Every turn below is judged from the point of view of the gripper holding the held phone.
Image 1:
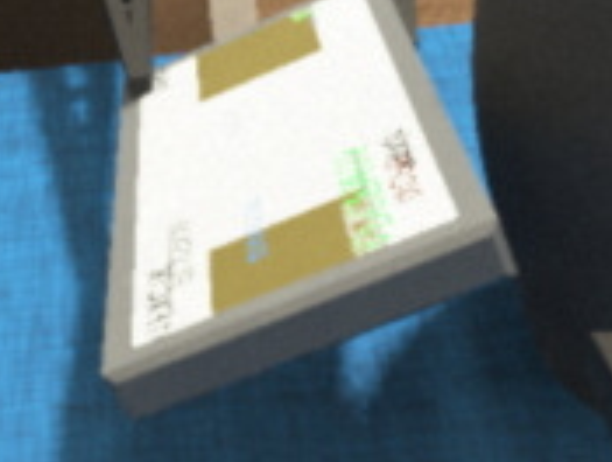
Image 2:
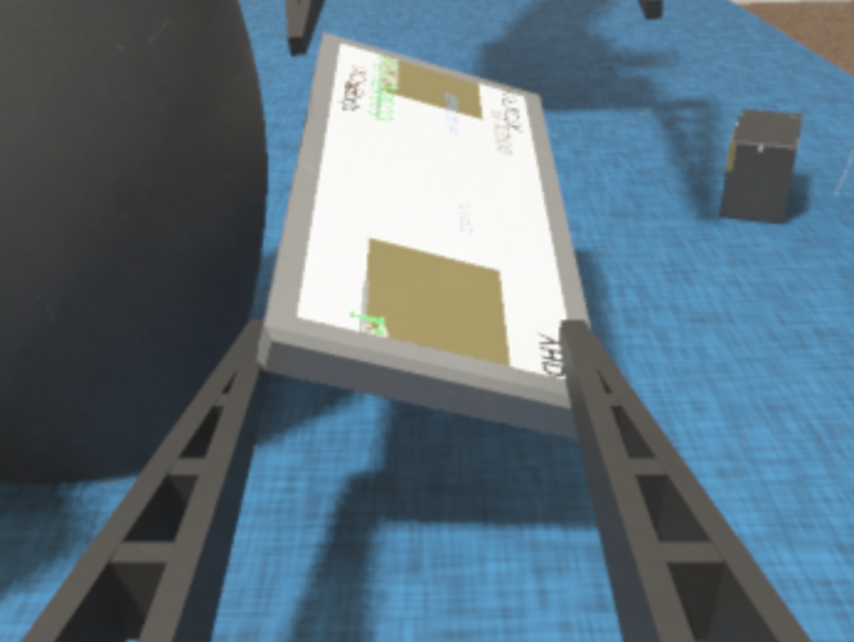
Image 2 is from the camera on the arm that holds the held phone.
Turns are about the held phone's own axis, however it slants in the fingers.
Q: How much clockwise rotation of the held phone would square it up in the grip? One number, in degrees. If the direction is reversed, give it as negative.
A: -17
